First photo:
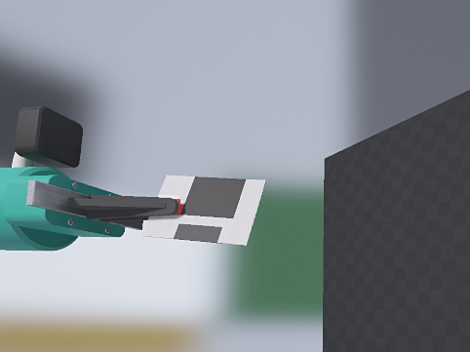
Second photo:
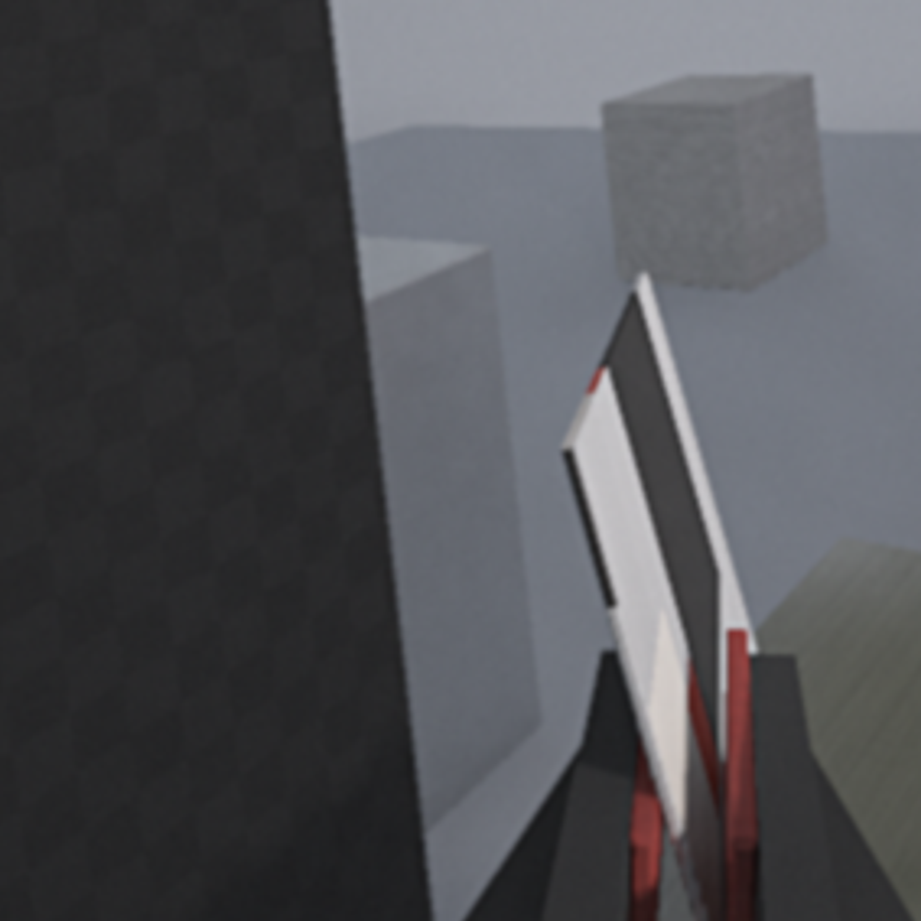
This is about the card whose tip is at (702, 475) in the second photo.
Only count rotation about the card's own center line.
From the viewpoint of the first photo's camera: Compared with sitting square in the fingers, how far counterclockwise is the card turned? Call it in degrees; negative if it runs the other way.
-18
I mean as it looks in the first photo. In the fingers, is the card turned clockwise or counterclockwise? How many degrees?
clockwise, 18 degrees
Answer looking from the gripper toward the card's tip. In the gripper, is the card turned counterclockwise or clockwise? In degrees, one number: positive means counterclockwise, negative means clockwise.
+18
